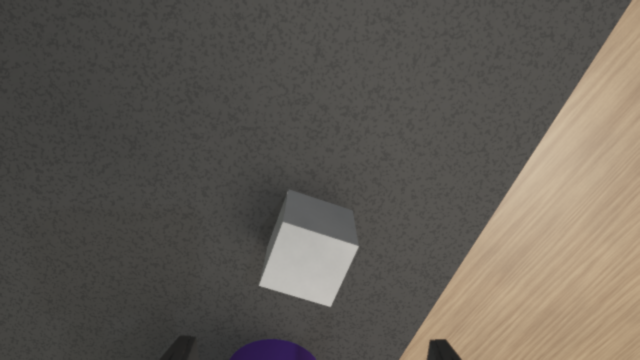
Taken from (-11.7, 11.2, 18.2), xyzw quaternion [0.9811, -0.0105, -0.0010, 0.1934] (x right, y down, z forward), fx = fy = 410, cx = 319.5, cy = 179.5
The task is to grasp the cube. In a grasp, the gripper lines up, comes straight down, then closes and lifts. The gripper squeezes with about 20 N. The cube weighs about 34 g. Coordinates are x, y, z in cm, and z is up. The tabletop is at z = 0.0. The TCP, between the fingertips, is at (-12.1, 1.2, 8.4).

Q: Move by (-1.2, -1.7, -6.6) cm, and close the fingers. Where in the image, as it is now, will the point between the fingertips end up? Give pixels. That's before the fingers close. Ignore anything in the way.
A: (290, 275)

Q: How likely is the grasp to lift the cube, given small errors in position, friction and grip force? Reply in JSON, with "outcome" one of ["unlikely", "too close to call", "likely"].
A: {"outcome": "too close to call"}
